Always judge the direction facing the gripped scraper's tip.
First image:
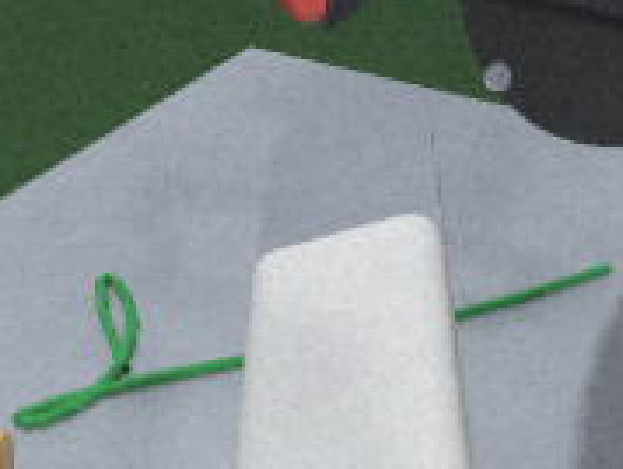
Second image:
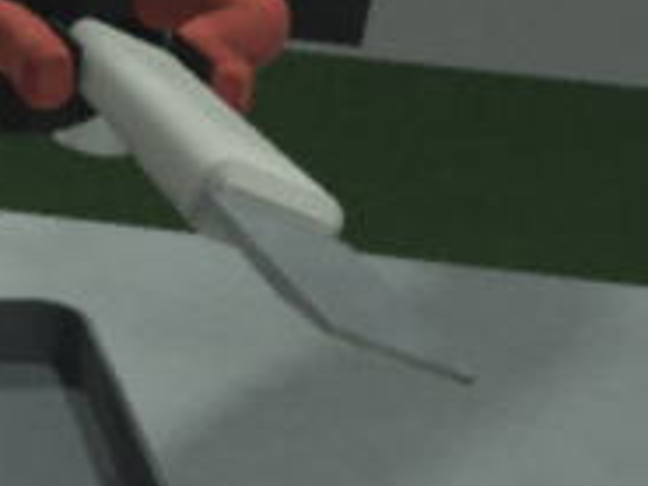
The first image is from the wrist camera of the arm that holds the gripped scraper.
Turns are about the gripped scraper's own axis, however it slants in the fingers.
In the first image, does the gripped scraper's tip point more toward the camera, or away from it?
away
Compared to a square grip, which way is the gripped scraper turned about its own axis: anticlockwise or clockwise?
clockwise
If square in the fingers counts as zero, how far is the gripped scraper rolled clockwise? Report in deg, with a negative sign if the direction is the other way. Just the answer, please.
16.3
